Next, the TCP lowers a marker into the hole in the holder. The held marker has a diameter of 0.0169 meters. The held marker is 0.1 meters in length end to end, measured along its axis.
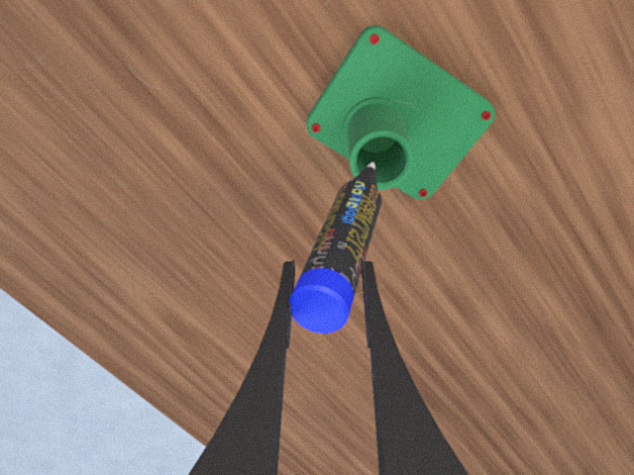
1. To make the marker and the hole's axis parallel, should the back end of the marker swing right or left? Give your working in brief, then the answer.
Leading end at [372, 164]
50 mm back along its center line: [351, 222]
If it were straight, that would be at [382, 223]
The difference has a component of 30.6 px left
At about 2.88 px/mm, that's 30.6 / 2.88 = 10.6 mm
Its back end leans asin(10.6 / 50) = 12° that way, so its leading end points right
Answer: Right

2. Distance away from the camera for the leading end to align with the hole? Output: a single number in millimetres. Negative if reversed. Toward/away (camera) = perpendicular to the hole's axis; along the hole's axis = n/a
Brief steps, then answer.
Leading end at [372, 164], hole at [381, 161]
Gap along the axis ≈ 0.3 mm
Pushed straight in, it lands at [372, 163]
Its miss has a component of 0.3 px farther from the camera
Scale that way ≈ 2.17 px/mm
Offset = 0.3 / 2.17 = 0.1 mm
Answer: -0.1

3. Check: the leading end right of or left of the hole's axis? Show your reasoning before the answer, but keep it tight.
Leading end at [372, 164], hole at [381, 161]
Gap along the axis ≈ 0.3 mm
Pushed straight in, it lands at [372, 163]
Its miss has a component of 9.4 px left
Scale that way ≈ 2.38 px/mm
Offset = 9.4 / 2.38 = 3.9 mm
Answer: Left

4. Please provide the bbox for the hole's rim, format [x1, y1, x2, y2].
[356, 138, 406, 184]

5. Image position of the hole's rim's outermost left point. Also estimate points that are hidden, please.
[357, 166]

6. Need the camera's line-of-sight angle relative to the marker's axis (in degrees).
25

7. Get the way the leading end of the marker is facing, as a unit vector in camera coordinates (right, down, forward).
[0.22, -0.52, 0.83]
